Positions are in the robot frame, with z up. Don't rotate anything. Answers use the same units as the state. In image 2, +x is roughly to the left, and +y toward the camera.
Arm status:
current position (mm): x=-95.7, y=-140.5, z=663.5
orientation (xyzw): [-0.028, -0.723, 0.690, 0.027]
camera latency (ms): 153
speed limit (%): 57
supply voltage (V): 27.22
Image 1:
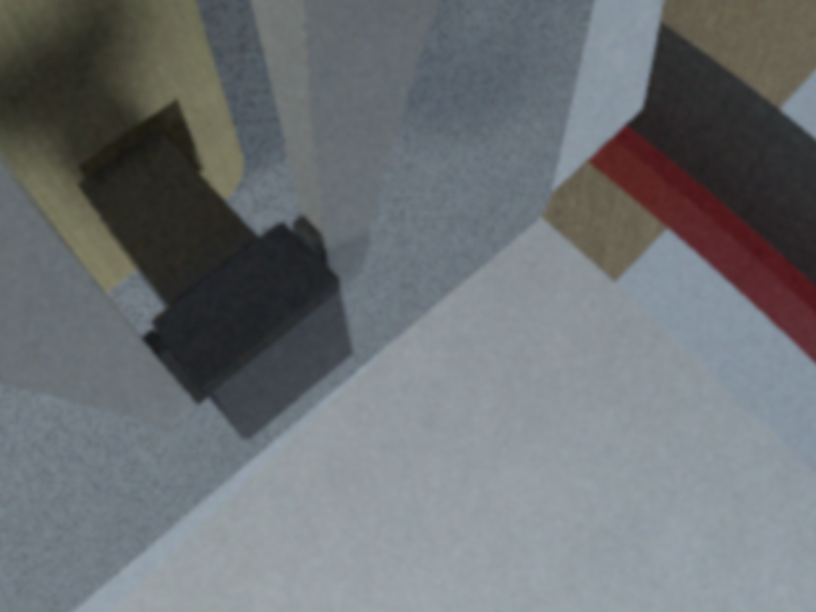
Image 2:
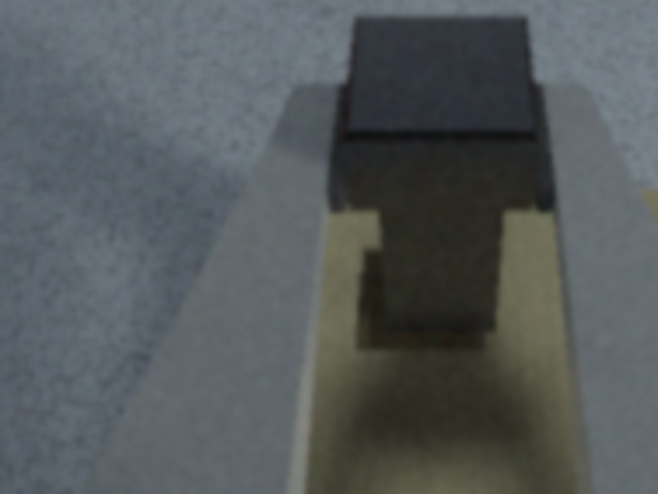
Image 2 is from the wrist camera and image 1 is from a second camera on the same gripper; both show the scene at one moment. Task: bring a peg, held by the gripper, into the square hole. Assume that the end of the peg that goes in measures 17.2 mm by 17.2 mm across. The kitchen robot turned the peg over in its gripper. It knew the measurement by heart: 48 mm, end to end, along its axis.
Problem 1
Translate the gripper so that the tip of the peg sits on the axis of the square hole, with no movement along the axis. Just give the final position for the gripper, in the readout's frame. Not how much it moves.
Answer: x=-92.0, y=-139.3, z=663.5

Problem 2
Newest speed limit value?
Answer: 57%
